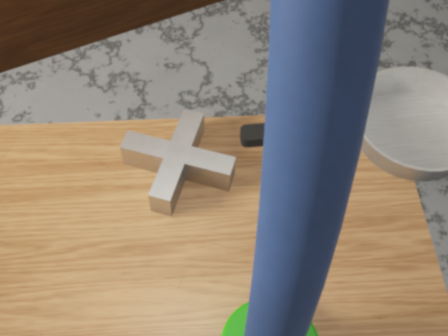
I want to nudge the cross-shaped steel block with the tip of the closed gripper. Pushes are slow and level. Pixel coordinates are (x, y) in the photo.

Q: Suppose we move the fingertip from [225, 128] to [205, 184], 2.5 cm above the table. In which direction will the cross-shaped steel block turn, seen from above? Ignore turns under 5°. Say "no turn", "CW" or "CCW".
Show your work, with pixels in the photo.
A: In the photo, it goes mostly down.
The center of mass is at [178, 160]. Projected to the push's height, it's at [177, 156].
The push's line passes right of the center of mass.
Pushing down, right of the center of mass, turns it clockwise.
Answer: CW
